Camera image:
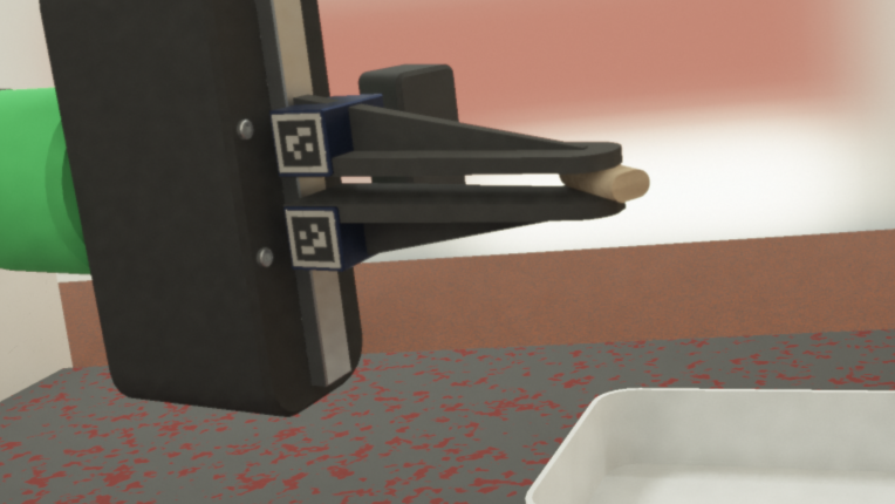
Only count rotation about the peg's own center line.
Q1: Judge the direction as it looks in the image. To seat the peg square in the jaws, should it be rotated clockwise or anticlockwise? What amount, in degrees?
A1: clockwise, 5°
